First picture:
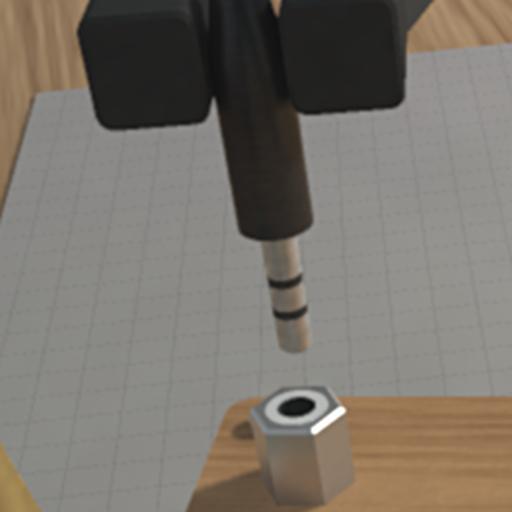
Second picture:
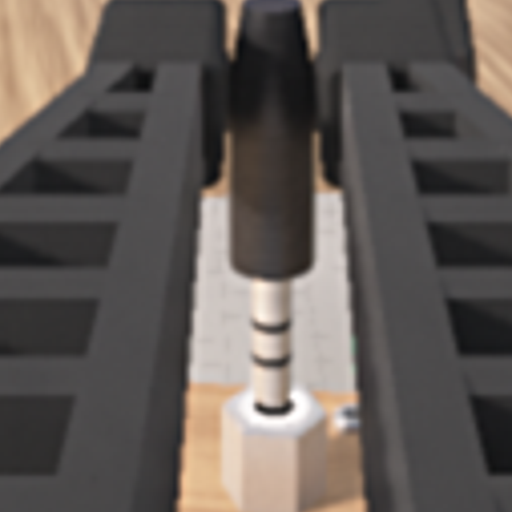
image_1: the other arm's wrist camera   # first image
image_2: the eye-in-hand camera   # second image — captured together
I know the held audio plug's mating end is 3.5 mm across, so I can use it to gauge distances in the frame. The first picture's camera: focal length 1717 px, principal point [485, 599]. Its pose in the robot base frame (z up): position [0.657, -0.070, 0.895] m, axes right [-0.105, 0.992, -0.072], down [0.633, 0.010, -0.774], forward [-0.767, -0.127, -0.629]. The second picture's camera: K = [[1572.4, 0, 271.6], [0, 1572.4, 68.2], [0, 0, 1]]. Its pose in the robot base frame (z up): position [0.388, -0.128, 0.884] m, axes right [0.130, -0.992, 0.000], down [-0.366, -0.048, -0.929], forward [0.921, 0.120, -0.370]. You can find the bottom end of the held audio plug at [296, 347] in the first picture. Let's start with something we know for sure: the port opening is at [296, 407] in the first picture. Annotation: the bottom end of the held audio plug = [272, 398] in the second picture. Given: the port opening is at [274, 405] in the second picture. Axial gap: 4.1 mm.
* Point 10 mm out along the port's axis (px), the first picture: [282, 321]
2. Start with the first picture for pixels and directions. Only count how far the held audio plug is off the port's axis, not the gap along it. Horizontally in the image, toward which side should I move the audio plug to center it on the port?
The left.
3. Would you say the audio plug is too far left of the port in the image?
No
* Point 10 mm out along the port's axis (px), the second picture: [274, 312]
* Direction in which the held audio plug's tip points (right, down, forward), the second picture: [0.00, 0.93, 0.37]
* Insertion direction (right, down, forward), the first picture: [0.07, 0.77, 0.63]
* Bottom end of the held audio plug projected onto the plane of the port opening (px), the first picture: [301, 381]
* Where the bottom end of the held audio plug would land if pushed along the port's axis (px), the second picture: [272, 436]
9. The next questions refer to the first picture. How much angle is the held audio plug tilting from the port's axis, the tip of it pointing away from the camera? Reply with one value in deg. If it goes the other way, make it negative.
0
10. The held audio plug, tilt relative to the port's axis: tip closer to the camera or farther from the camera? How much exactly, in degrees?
0°
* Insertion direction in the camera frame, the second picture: [0.00, 0.93, 0.37]
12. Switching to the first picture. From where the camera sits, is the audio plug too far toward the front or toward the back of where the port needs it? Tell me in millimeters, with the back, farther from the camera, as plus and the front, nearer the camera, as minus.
+4.9 mm
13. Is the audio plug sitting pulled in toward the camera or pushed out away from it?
Pushed out away from the camera, 4.9 mm.
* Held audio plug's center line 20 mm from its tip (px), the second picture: [272, 197]
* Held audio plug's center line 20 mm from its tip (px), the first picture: [266, 166]
